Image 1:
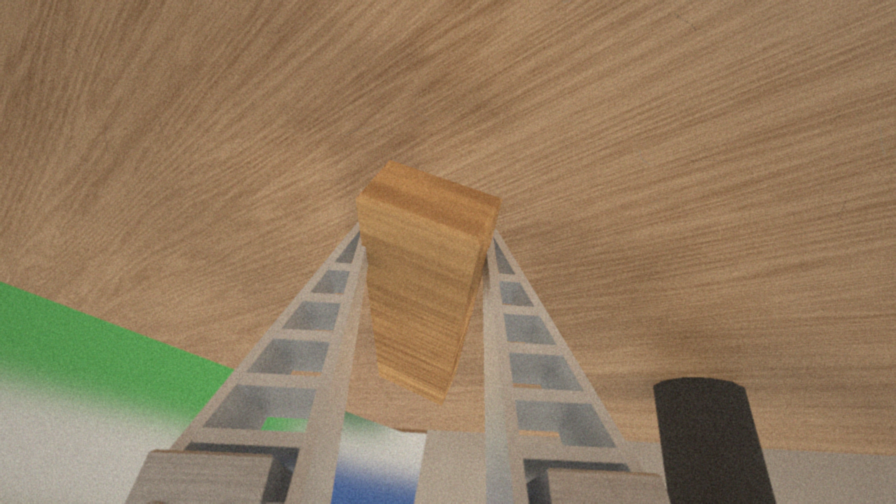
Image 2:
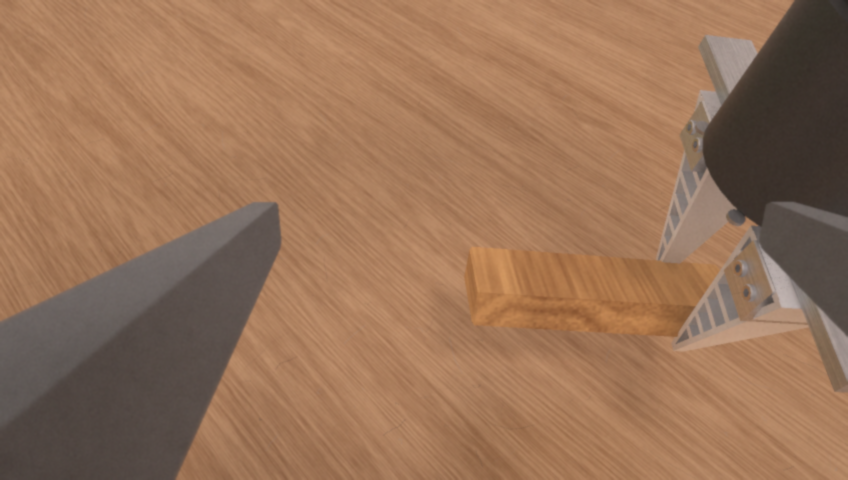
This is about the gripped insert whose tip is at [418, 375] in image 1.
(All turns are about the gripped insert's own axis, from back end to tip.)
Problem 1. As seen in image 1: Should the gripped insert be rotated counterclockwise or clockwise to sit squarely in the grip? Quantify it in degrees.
22 degrees counterclockwise
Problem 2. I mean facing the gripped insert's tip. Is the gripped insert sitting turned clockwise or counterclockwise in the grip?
Counterclockwise
